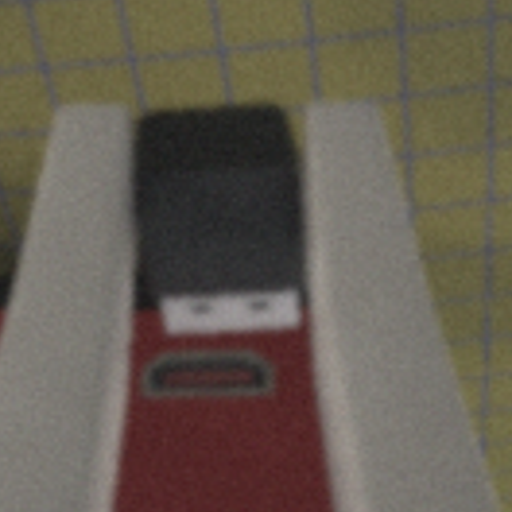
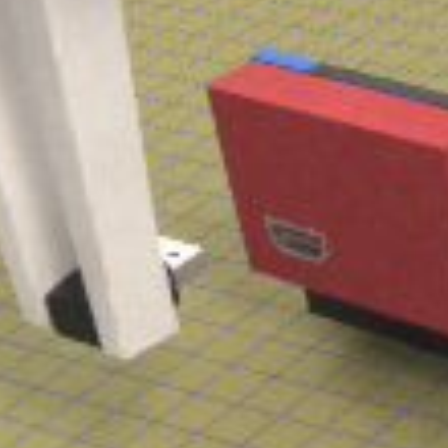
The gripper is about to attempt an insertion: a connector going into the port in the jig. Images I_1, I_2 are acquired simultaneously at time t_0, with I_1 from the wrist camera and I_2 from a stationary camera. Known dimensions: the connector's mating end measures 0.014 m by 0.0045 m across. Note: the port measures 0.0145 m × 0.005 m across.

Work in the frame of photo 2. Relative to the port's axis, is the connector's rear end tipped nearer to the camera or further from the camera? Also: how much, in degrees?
nearer, 2 deg
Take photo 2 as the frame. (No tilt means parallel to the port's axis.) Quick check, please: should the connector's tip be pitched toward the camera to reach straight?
Yes
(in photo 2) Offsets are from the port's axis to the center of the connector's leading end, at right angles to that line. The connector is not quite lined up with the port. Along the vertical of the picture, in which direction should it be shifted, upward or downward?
Downward
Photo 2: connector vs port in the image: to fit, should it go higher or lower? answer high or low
low
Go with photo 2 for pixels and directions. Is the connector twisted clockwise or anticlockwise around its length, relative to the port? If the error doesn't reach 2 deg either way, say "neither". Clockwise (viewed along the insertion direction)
neither
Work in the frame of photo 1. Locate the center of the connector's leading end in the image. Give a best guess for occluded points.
[233, 314]
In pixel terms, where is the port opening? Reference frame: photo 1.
[207, 373]
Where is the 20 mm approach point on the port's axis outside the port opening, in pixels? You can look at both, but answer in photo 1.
[201, 276]
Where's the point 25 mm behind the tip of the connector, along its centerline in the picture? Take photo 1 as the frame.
[213, 155]
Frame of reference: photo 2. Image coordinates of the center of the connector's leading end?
[181, 251]
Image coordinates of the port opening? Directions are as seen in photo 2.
[297, 241]
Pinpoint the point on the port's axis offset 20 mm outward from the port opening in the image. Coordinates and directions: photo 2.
[222, 288]
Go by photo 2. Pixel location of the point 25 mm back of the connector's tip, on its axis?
[84, 315]
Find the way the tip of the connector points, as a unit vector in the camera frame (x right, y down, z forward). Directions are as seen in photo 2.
[0.63, -0.54, 0.55]
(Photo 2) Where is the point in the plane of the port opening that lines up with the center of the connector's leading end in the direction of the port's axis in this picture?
[275, 195]
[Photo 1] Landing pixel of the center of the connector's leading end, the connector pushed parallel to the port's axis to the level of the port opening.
[237, 432]
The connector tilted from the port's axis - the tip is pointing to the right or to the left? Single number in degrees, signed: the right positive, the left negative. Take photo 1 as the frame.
3
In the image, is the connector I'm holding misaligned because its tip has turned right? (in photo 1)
Yes
